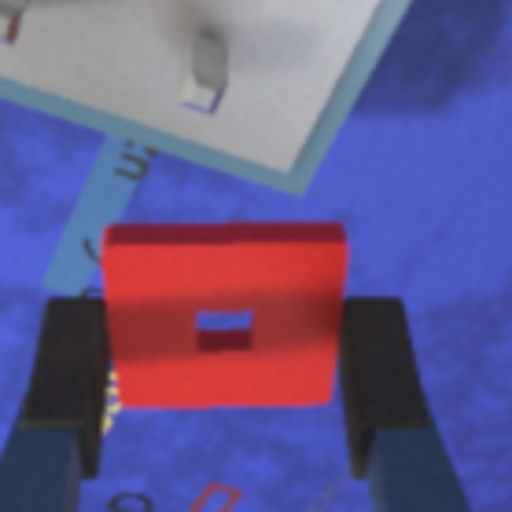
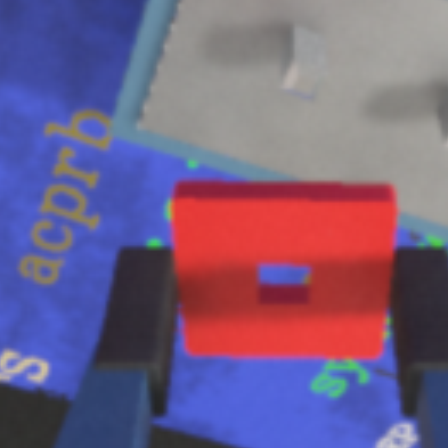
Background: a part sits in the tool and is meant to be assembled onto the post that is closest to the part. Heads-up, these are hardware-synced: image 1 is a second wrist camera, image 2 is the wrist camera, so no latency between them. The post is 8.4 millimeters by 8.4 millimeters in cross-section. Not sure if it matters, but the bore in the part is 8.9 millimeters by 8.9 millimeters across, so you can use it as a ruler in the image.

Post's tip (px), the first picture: (202,97)
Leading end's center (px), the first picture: (224,308)
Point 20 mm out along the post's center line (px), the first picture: (200,149)
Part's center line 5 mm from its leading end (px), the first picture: (224,330)
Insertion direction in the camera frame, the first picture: [0.00, -0.69, 0.72]
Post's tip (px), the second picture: (303,84)
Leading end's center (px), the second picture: (284,264)
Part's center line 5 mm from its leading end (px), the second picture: (283,283)
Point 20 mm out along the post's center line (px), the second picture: (305,134)
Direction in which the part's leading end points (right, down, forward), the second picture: [0.02, -0.67, 0.74]
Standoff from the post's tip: 63.3 mm
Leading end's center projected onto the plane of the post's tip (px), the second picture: (284,75)
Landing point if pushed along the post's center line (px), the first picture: (224,107)
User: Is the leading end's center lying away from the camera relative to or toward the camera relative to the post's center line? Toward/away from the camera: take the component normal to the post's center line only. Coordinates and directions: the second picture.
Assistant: Toward
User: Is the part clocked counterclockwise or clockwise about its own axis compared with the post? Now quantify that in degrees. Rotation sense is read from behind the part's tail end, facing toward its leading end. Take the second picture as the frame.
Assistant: Counterclockwise, 22°
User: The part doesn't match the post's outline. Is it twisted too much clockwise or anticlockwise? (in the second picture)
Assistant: anticlockwise
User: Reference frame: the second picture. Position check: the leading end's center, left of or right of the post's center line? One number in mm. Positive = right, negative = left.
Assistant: -4.5
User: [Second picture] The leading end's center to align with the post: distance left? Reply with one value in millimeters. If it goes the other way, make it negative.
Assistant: -4.5
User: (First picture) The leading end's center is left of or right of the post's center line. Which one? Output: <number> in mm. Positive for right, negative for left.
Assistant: 4.6
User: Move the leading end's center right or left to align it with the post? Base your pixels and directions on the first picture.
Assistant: Left
